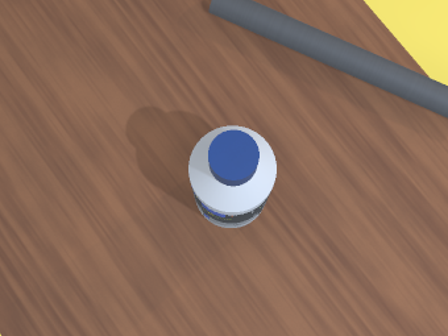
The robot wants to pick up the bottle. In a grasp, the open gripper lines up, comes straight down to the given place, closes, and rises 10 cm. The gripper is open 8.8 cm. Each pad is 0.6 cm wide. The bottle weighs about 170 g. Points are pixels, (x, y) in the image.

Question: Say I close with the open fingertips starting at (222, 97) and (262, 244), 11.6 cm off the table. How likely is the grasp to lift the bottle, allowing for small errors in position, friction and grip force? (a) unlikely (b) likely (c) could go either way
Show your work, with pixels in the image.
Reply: Way in: clear.
The fingers overlap it by 2.1 cm from their tips.
Width at the pads: 2.8 cm
Once gripped, the pads press on it about 5° from head-on.
Weight: about 170 g
Center of mass: (231, 178), 0.4 cm horizontally from the middle of where it's gripped
The pads can hold that.
Answer: b
